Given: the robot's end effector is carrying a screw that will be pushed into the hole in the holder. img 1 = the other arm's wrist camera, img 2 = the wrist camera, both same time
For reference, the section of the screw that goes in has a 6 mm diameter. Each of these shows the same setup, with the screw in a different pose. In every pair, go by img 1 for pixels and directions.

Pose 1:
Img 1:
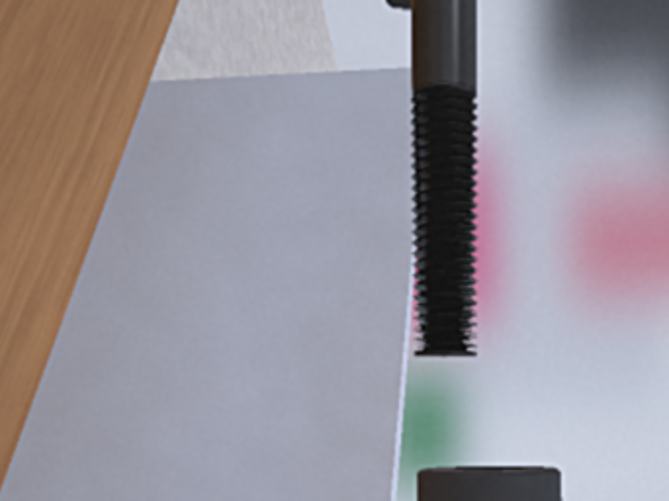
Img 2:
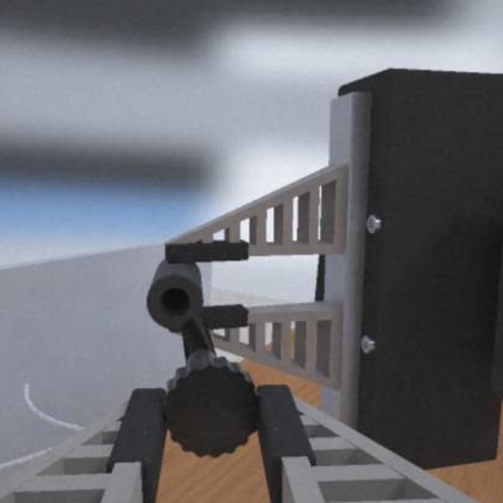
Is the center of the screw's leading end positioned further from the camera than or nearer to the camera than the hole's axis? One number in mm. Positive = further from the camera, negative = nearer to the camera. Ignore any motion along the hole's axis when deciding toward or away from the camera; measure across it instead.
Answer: -4.5
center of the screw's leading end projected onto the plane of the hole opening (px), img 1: [446, 471]

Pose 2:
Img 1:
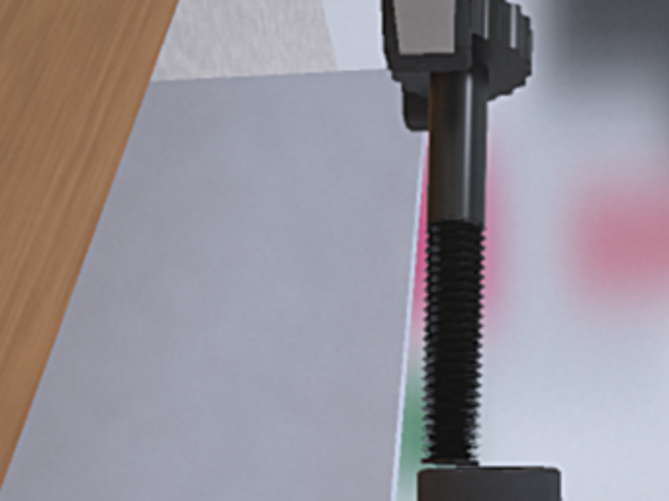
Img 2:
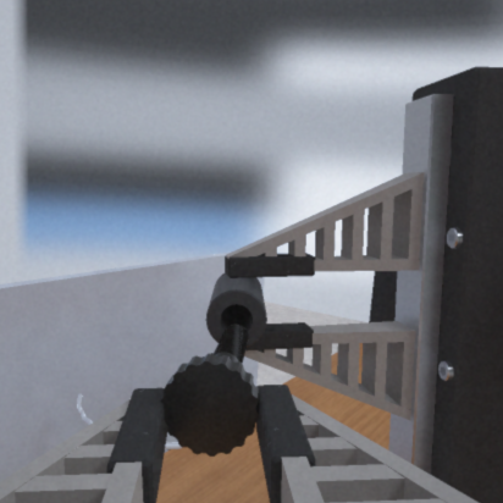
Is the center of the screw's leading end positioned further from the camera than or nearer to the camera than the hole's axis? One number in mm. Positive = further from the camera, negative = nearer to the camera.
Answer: 0.2
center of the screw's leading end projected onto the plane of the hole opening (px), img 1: [450, 468]

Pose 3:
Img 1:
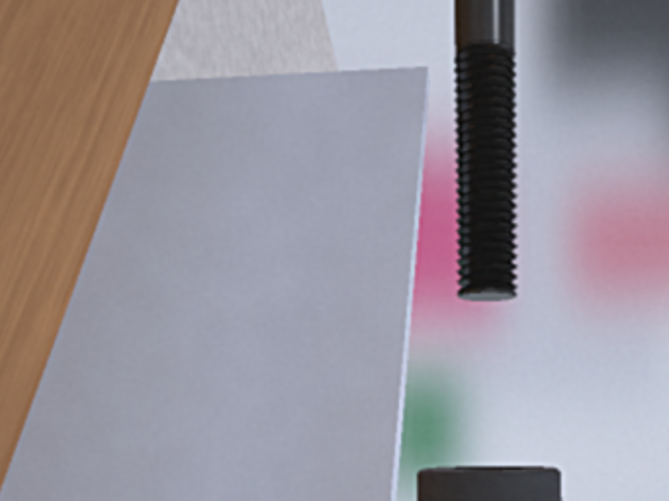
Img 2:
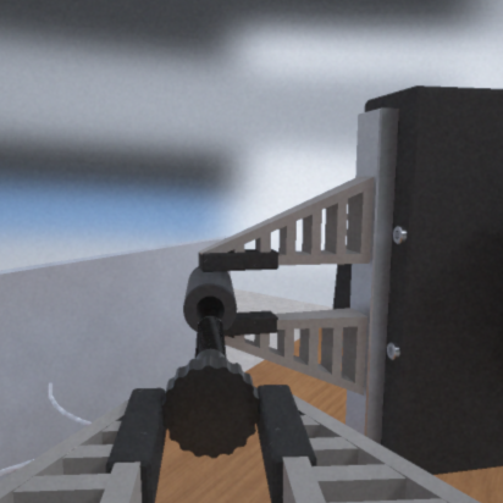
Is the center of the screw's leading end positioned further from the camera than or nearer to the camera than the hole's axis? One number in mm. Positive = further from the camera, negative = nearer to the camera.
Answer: 0.0
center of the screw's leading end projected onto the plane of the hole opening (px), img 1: [489, 468]
